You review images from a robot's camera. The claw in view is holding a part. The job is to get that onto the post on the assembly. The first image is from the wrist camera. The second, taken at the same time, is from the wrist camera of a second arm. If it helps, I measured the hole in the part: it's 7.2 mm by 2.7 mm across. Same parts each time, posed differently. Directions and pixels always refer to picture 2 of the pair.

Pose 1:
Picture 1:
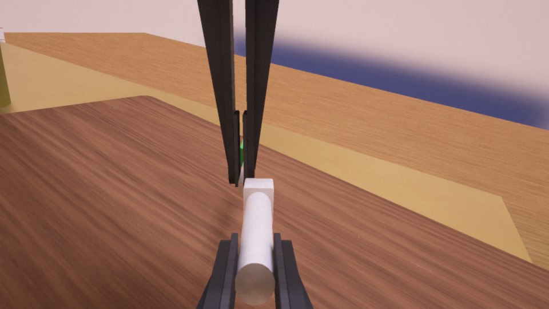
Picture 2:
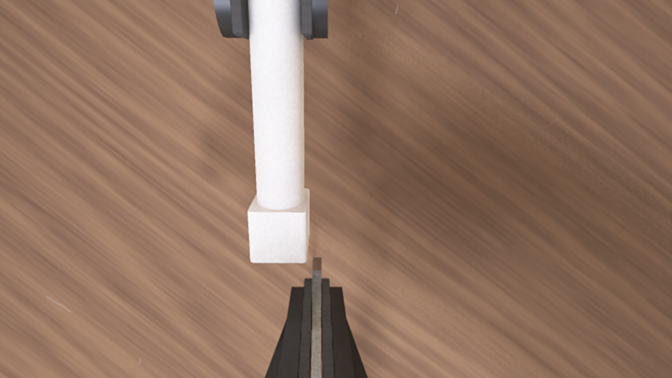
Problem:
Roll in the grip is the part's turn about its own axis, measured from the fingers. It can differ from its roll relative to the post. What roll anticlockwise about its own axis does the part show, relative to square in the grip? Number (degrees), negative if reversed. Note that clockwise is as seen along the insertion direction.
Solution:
0.0
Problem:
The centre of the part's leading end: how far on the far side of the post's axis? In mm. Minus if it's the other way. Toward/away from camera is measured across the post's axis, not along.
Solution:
2.5
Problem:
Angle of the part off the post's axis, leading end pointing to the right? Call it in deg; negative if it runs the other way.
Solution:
0.0
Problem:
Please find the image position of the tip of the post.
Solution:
(317, 263)
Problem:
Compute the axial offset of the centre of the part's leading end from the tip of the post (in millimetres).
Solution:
4.0 mm

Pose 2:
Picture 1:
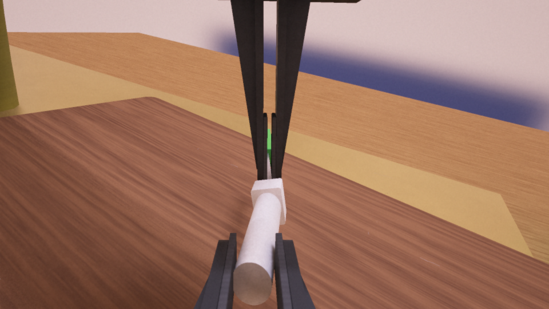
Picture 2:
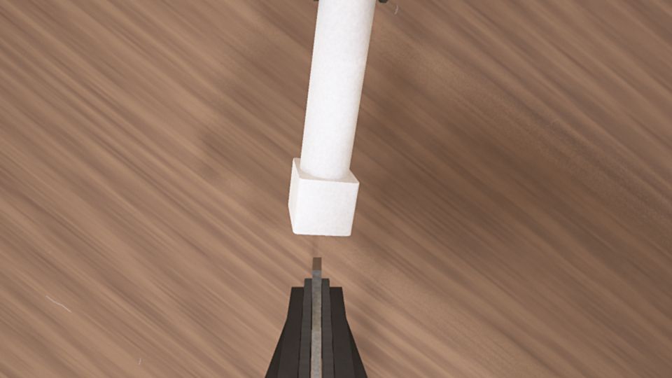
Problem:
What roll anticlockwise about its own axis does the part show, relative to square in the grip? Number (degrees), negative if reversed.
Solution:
9.2
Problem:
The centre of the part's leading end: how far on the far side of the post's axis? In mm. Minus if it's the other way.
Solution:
0.0
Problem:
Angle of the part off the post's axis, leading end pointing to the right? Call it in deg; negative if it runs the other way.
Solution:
-6.8
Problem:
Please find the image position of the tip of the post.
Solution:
(317, 263)
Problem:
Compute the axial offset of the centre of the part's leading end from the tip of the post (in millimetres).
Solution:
12.7 mm

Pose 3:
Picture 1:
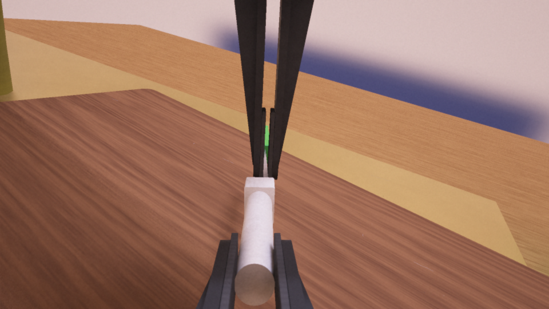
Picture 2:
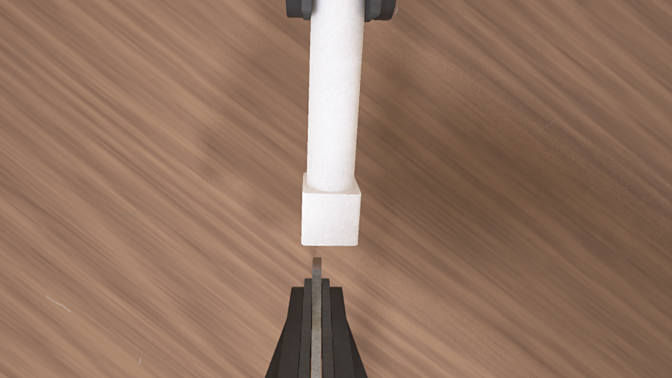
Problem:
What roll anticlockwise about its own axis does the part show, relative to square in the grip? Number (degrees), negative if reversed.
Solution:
0.0
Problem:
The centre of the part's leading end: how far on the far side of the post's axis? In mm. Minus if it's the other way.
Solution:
2.4
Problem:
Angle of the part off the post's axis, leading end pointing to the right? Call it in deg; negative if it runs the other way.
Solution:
-1.5
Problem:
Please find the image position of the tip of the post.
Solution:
(317, 263)
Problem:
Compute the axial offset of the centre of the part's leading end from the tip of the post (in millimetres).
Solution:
8.5 mm

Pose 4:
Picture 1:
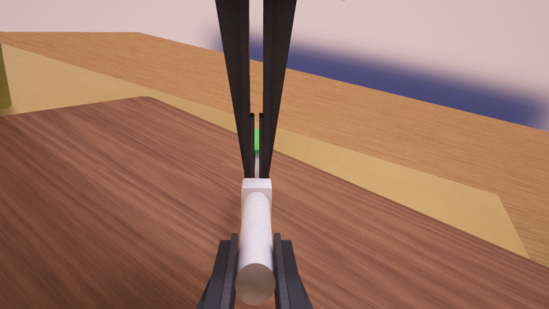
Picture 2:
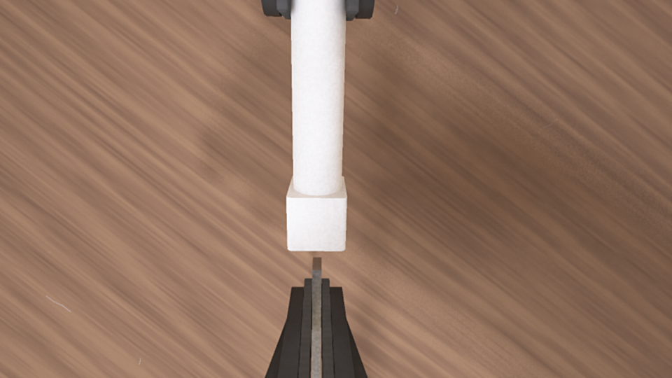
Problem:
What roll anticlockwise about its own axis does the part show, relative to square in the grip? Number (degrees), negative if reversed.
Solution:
0.0
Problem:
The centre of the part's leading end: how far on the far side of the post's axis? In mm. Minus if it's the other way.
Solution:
0.0
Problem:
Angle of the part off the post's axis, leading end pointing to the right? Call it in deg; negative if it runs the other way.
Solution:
0.0
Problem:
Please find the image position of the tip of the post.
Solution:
(317, 263)
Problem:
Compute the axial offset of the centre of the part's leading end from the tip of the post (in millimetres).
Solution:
8.4 mm
